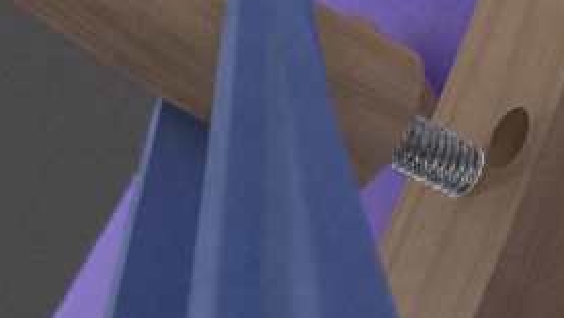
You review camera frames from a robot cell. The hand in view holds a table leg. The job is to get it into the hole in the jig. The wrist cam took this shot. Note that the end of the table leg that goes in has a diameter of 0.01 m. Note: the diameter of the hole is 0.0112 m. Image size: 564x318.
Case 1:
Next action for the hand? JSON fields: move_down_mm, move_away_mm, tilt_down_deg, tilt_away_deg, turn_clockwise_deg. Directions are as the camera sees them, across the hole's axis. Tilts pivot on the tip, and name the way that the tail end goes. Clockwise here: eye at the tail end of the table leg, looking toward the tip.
{"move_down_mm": -8.1, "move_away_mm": -6.7, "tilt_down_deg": 3, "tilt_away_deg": 1, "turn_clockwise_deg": 0}
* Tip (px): [467, 173]
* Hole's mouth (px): [508, 138]
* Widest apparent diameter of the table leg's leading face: 56 px
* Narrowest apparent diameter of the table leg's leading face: 27 px
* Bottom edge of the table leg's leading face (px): [454, 197]
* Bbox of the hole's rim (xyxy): [487, 106, 529, 169]
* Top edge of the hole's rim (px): [522, 106]
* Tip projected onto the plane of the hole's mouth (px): [469, 174]
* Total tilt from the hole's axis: 3 deg
